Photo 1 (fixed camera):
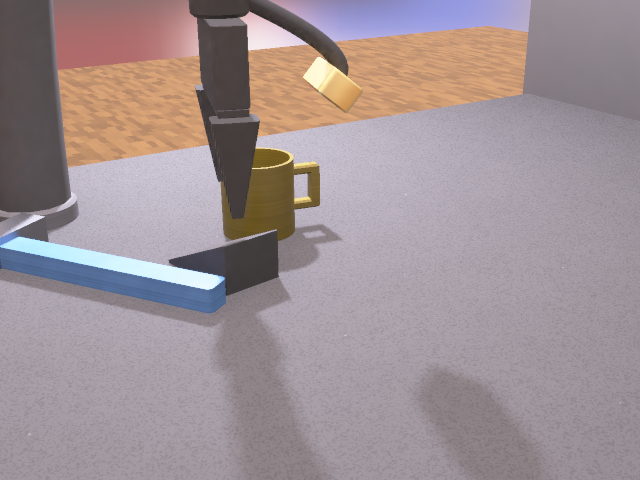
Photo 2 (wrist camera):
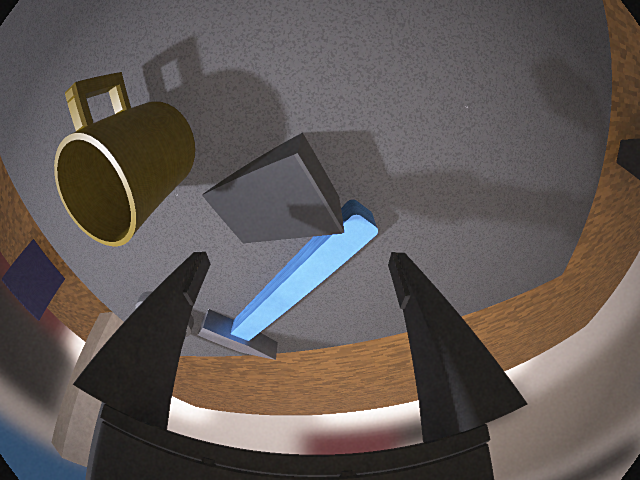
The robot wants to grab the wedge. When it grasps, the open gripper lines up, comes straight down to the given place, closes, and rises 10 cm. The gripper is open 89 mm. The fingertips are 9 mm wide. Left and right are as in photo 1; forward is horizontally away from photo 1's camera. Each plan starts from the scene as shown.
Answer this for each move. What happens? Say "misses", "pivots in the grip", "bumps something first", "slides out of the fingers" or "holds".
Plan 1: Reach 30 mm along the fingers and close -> misses
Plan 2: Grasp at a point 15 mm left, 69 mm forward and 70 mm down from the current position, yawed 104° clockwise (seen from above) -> slides out of the fingers
